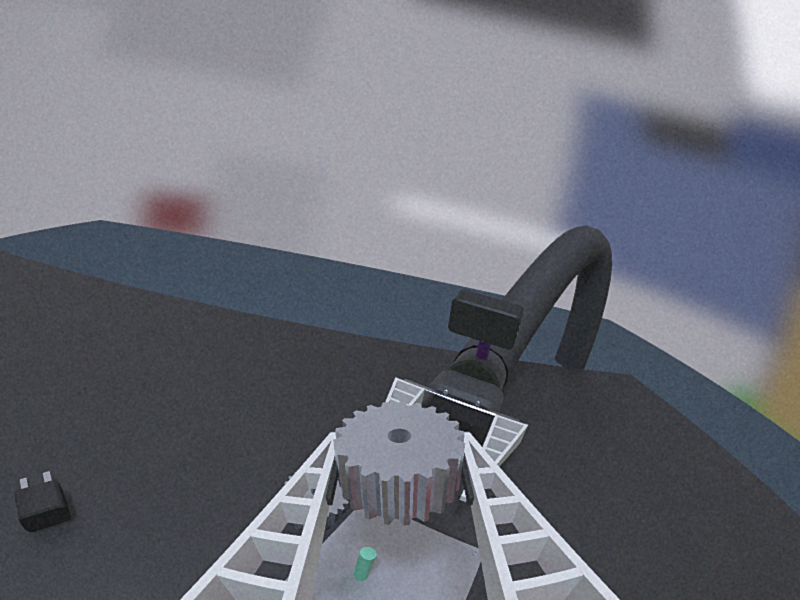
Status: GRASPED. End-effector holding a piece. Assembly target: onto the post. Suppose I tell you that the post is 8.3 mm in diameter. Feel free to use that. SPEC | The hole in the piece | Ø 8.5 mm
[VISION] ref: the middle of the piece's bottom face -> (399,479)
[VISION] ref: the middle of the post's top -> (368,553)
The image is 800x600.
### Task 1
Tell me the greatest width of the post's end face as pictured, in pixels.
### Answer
17 px
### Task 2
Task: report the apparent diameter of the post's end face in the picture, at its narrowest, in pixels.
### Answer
13 px
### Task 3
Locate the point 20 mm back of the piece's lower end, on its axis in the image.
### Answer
(399,441)
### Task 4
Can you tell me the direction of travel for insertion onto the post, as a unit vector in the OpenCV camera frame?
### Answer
[-0.22, 0.94, 0.25]
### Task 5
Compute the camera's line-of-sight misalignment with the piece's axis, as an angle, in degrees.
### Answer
44.5°
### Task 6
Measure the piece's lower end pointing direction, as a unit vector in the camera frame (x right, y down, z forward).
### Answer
[0.00, 0.97, 0.26]
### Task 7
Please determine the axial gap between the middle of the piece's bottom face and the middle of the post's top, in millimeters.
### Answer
60 mm
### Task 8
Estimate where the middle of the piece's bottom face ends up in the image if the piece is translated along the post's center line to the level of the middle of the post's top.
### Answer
(372,555)
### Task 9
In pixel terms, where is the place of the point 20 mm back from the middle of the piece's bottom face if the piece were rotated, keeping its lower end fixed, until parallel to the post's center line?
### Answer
(411,442)
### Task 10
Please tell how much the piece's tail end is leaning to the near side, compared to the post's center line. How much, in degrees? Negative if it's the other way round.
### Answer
2.7
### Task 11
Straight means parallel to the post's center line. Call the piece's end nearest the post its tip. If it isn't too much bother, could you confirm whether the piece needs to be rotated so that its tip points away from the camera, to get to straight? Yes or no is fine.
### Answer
No
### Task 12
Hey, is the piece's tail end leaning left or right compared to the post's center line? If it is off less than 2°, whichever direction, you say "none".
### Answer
left
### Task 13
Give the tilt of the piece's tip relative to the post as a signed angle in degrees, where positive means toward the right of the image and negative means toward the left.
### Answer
+12.5°
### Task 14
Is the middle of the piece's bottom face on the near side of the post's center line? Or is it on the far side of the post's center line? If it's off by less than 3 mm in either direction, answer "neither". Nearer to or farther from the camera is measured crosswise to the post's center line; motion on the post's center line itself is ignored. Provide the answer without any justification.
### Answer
neither
